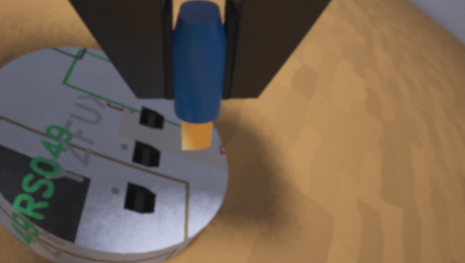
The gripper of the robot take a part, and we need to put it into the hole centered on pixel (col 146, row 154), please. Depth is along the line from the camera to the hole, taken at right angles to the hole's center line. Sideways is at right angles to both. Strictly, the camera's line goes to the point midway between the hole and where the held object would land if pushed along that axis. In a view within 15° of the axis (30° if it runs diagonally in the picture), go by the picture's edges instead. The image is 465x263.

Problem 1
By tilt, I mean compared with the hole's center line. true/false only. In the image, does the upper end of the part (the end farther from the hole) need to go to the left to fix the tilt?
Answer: false
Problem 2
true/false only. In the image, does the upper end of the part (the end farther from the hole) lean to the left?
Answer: true
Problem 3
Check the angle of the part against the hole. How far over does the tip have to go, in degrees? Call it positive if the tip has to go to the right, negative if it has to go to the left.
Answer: -21°
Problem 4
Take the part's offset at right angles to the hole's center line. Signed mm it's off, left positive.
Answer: -9 mm
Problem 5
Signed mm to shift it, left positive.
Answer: 9 mm
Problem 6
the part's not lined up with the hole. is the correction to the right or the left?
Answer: to the left
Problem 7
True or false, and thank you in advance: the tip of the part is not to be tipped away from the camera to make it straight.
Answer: True
